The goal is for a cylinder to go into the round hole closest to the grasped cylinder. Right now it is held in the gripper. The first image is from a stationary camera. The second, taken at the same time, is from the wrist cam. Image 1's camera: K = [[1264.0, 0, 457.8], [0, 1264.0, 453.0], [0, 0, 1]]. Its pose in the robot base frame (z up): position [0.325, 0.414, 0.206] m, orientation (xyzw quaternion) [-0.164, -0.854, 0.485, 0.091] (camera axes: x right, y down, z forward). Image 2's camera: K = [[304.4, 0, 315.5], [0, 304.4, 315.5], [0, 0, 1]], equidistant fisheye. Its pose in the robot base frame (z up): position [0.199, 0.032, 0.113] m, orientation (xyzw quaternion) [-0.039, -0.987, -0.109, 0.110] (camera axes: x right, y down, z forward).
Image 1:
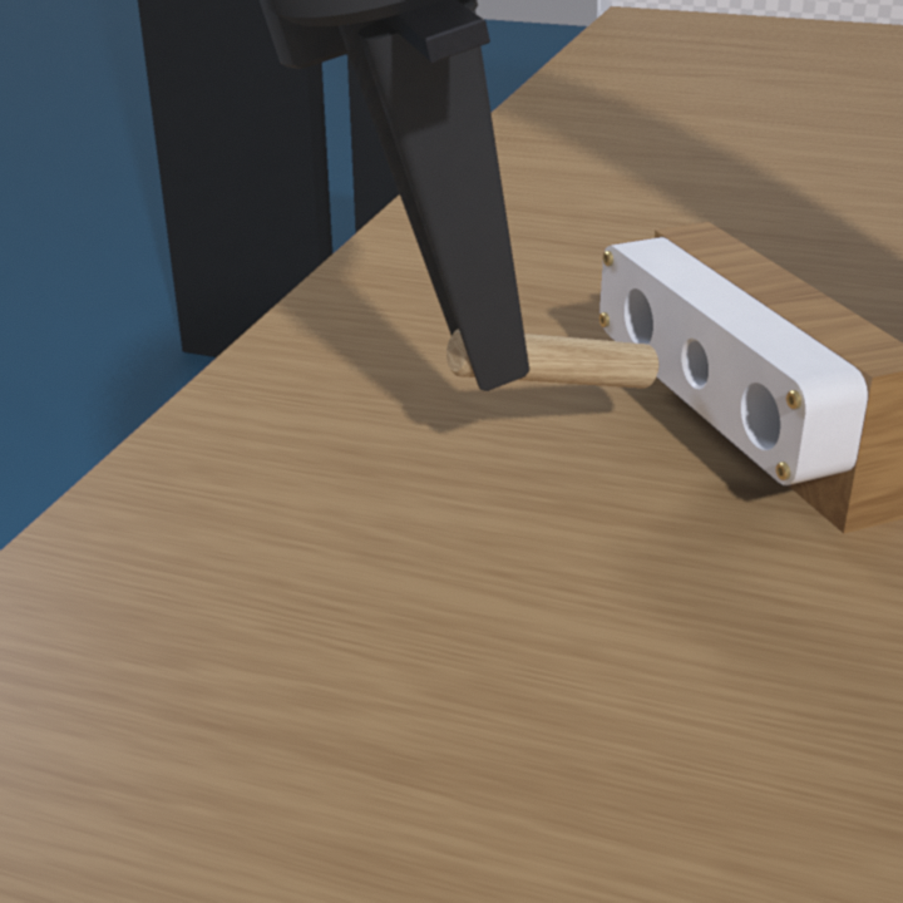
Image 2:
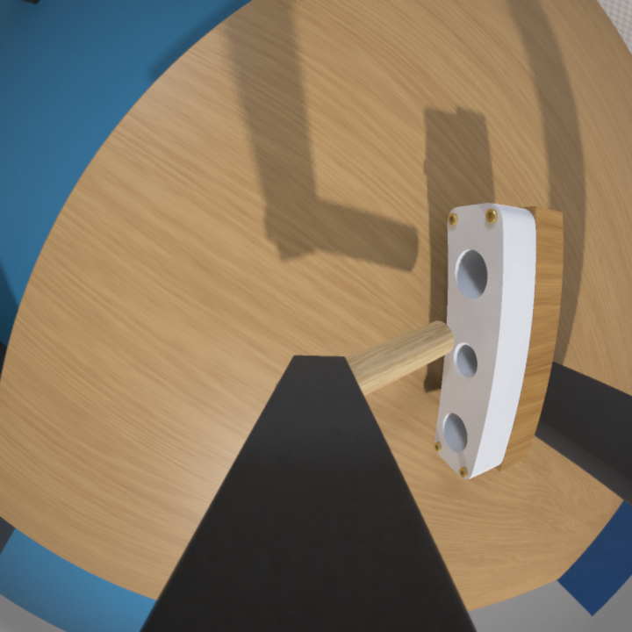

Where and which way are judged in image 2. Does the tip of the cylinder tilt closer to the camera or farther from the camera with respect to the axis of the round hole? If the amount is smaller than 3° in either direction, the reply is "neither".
Farther
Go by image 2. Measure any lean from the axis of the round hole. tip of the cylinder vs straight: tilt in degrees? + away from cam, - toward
+13.4°
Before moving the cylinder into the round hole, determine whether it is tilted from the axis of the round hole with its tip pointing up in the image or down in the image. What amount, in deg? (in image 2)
11.3° up
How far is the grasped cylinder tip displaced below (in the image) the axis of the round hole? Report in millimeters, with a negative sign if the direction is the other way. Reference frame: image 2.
-13.1
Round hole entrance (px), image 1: (695, 363)
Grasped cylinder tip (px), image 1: (647, 366)
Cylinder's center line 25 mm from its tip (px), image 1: (589, 362)
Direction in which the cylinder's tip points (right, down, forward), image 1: [0.86, 0.02, 0.52]
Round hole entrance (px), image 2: (465, 361)
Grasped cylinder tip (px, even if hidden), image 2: (442, 336)
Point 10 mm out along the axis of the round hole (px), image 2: (448, 365)
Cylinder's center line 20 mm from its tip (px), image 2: (412, 350)
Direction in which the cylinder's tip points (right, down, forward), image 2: [0.86, -0.24, 0.45]
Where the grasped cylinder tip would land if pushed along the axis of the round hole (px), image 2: (461, 333)
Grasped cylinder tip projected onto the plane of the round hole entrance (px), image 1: (675, 361)
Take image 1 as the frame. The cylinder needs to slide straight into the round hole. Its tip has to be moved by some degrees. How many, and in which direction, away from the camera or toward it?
13.0 degrees, toward the camera.
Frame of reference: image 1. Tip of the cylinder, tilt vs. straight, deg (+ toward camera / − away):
-13.0°
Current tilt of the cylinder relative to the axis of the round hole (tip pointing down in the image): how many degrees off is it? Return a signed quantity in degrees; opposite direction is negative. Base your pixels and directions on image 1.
11.7
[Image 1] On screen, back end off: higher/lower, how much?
Higher, 11.7°
